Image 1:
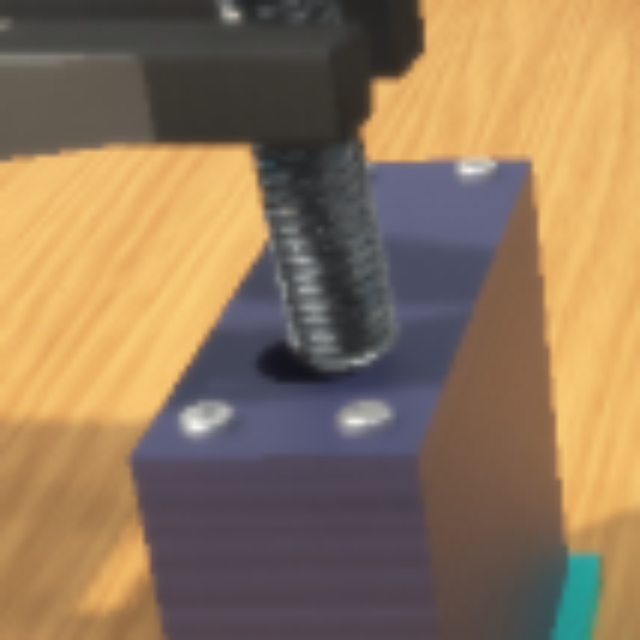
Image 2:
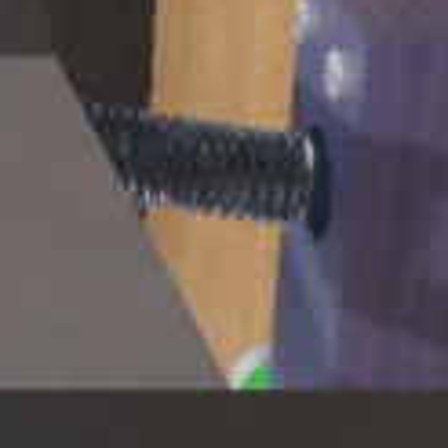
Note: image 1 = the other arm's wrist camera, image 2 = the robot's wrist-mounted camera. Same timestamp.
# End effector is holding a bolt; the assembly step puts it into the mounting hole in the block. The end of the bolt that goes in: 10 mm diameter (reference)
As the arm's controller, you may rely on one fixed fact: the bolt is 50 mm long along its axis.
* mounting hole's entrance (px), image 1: (317, 357)
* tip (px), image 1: (346, 342)
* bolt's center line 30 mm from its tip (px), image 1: (287, 46)
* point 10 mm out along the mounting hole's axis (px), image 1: (302, 256)
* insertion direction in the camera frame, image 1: [0.04, 0.87, 0.48]
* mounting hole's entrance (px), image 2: (316, 181)
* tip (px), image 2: (301, 181)
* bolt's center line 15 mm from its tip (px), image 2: (155, 160)
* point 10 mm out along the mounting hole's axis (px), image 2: (215, 181)
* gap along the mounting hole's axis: 0.9 mm
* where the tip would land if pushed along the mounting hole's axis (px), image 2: (309, 181)
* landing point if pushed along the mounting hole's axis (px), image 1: (347, 351)
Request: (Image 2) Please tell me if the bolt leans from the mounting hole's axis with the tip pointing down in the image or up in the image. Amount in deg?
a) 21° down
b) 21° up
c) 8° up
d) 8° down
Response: d
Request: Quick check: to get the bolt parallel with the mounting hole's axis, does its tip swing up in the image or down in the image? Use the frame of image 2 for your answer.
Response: up
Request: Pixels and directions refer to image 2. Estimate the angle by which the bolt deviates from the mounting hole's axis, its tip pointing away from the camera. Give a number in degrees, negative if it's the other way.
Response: 5
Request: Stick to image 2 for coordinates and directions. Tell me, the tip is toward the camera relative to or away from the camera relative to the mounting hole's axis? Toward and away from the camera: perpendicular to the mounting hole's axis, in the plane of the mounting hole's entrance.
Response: away
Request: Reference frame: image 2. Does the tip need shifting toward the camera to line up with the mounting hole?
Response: yes
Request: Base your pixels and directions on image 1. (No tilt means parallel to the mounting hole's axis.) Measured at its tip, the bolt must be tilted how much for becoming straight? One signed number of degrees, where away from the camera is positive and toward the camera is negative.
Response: -9°
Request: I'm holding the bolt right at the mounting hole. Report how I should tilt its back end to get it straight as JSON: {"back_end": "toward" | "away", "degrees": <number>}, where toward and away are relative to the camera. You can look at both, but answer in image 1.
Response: {"back_end": "away", "degrees": 9}
